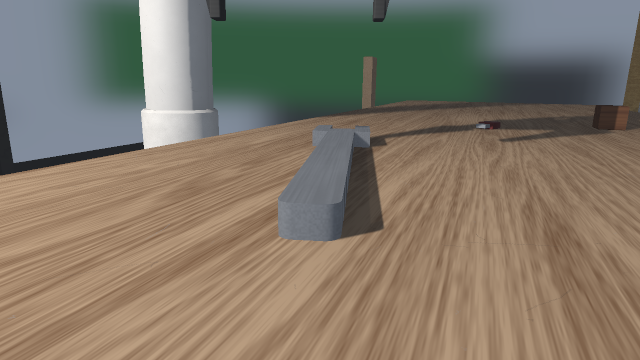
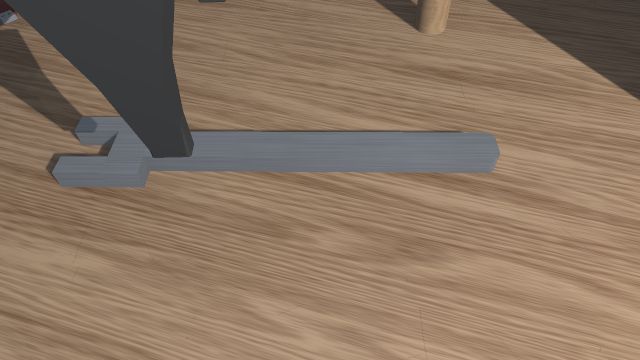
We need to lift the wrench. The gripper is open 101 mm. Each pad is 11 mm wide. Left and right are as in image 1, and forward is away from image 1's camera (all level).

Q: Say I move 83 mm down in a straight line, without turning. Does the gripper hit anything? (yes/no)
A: no
